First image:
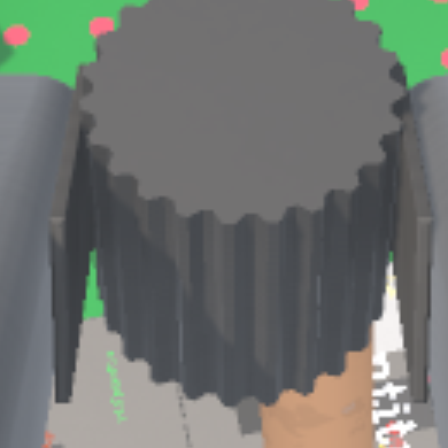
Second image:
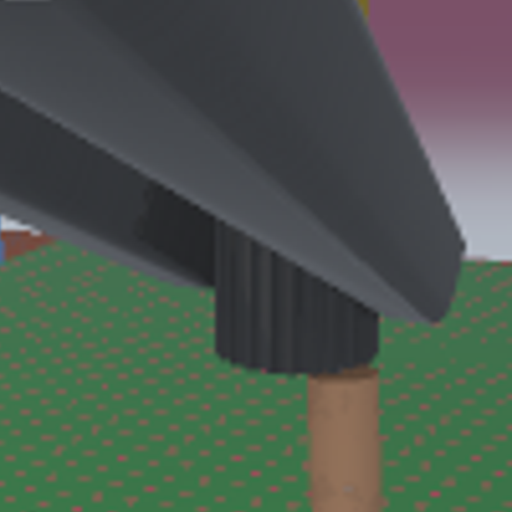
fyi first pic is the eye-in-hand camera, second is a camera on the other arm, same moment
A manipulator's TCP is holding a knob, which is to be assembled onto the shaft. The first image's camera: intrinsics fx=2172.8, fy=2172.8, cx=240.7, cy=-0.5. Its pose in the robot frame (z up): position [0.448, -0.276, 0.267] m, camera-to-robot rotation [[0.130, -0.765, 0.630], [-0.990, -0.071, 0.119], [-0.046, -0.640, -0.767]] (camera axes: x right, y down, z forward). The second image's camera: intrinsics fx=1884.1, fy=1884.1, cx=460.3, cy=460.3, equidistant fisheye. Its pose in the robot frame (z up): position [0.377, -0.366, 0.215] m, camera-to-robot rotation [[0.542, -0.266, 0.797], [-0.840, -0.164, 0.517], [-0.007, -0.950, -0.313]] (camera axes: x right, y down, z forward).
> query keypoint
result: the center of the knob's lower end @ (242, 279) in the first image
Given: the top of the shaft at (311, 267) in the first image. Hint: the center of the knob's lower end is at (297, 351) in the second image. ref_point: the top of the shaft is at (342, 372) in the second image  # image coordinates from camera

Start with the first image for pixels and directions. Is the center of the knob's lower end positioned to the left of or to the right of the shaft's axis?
Left
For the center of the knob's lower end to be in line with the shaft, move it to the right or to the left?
Right
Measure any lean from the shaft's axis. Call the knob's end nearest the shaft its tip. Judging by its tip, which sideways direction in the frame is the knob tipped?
Left
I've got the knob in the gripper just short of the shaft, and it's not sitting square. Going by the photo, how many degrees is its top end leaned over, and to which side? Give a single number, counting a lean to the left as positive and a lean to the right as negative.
-3°
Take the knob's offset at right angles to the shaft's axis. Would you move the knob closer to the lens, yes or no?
No
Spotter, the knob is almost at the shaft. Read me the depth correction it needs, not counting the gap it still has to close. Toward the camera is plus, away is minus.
-1.8 mm
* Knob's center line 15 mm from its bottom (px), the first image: (242, 103)
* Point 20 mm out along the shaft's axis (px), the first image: (302, 27)
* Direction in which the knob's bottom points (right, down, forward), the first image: [0.00, 0.64, 0.77]
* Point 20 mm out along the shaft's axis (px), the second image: (337, 154)
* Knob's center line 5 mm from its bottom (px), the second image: (297, 298)
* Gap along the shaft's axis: 2.0 mm
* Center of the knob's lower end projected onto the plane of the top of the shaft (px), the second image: (297, 373)
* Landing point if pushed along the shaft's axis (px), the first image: (243, 300)
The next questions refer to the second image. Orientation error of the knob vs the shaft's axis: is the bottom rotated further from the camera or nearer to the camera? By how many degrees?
Further, 1 degree
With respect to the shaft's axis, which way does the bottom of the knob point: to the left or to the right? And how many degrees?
Left, 2 degrees
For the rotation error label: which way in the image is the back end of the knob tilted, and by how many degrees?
Right, 2°
